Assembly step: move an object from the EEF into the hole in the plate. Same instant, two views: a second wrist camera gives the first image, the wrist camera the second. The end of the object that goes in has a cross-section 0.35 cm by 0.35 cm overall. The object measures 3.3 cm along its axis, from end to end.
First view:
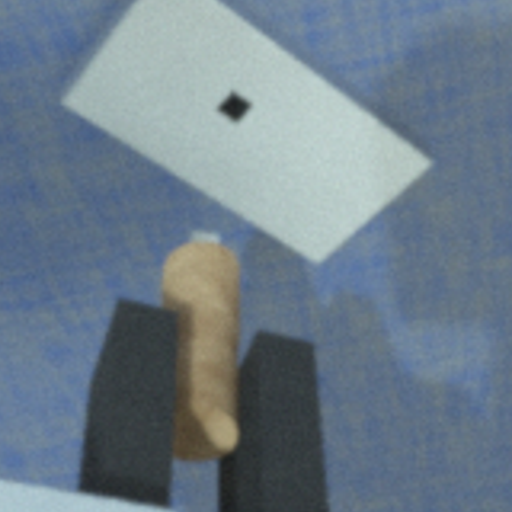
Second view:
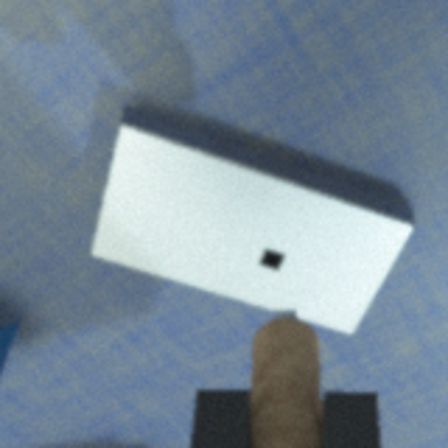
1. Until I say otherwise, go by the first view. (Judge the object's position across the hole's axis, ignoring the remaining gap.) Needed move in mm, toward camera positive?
5 mm
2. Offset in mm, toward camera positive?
-5 mm
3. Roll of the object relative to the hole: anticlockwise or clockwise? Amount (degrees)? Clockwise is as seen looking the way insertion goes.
Can't tell exactly from this view: probably between 2° clockwise and 34° anticlockwise. A closer look or another angle would help.
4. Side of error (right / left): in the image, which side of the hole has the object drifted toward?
Left
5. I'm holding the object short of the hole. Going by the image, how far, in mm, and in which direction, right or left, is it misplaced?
5 mm, left
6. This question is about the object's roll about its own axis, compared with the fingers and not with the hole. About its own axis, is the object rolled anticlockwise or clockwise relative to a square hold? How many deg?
Can't tell exactly from this view: probably between 27° clockwise and 8° anticlockwise. I'd look again from closer, or from another side.
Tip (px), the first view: x=202, y=242
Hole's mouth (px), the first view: x=234, y=107
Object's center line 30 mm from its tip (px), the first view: x=196, y=412
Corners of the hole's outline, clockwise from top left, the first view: x=232, y=90, x=254, y=105, x=236, y=124, x=215, y=109
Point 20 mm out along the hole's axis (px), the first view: x=236, y=192
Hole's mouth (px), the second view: x=272, y=259
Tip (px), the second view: x=285, y=317
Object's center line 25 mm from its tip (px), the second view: x=285, y=440
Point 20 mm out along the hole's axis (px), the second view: x=269, y=334
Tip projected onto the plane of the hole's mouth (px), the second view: x=287, y=227
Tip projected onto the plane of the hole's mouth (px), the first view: x=204, y=139
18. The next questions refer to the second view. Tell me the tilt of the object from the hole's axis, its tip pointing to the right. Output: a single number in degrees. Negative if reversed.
-1
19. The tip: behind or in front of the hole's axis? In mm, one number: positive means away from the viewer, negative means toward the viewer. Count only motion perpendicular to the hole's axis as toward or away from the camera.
-7
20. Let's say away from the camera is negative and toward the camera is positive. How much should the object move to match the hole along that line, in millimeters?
-7 mm
